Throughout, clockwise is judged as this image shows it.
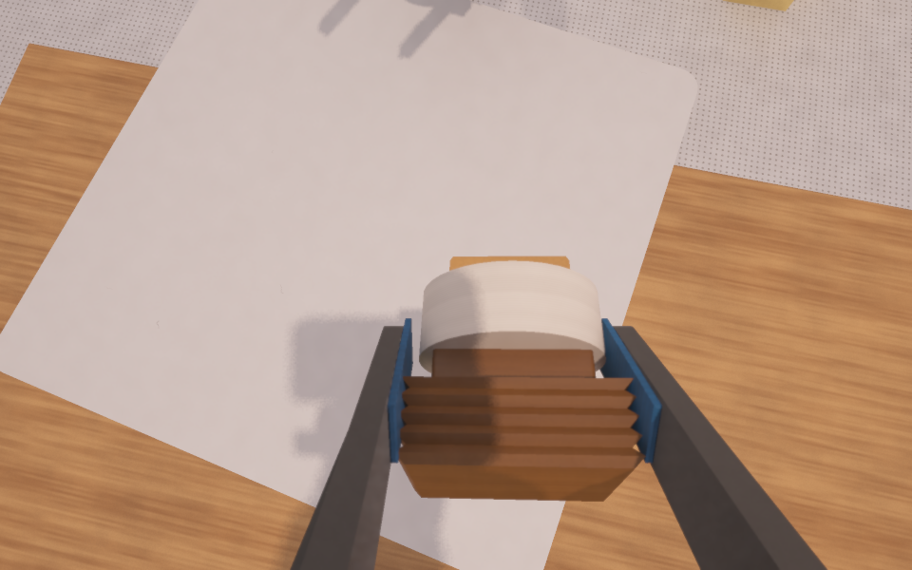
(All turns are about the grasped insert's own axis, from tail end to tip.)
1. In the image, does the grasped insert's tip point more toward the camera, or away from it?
away

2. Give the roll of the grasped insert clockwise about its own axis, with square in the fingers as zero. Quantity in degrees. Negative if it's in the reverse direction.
-2.8
